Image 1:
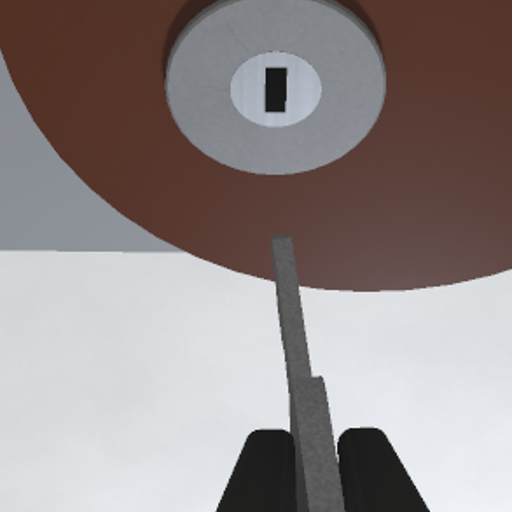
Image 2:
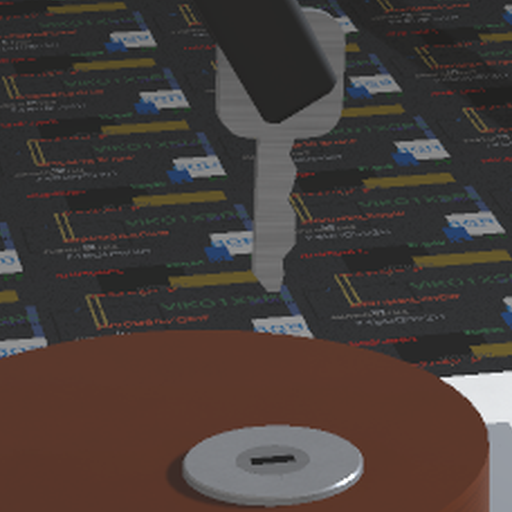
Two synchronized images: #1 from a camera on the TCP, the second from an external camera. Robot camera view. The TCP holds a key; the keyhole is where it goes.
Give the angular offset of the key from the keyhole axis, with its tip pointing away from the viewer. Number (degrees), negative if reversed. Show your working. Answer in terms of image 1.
If it were straight, the key would be seen about 42° from end-on
It's seen about 46° from end-on
Its back end leans 46 - 42 = 4° away from the viewer, so its tip points toward the viewer
Final answer: -4
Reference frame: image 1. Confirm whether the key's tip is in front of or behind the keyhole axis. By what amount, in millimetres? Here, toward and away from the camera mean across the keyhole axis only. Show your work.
Image 1: tip at (279, 240), keyhole at (275, 90)
Image 2: tip at (272, 289), keyhole at (272, 460)
Let g be the gap along the axis, d the offset away from image 1's camera, and s the offset to the right in image 1
s ≈ 0.3 mm
In image 1 it looks 18.5 mm out along the axis: 0.57 g + 0.82 d = 18.5
In image 2 it looks 29.0 mm out along the axis: 0.92 g + 0.08 d + 0.39 s = 29.0
Solving: g = 31.3 mm, d = 0.8 mm
Final answer: 0.8 mm behind
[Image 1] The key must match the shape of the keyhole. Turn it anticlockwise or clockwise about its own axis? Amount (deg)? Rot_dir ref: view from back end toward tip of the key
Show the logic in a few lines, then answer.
Across its tip, its midline runs from (270, 241) to (289, 239)
Matched to the keyhole, that would run from (270, 241) to (289, 240)
So it's rolled about 2° anticlockwise
Final answer: 2 degrees clockwise
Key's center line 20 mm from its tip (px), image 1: (297, 369)
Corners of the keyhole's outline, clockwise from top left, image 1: (265, 67), (287, 67), (285, 112), (264, 112)
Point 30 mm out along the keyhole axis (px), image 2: (268, 298)
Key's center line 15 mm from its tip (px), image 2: (275, 203)
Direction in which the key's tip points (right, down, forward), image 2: [-0.05, 0.94, 0.34]
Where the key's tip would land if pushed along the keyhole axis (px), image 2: (276, 459)
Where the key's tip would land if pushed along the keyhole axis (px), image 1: (277, 94)
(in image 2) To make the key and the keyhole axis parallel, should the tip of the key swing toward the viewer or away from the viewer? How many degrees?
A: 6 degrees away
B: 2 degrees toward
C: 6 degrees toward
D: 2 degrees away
A
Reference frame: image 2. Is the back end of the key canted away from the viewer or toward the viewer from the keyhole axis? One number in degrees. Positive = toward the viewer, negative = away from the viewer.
-6
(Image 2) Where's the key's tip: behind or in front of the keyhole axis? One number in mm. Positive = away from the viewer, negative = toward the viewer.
0.4
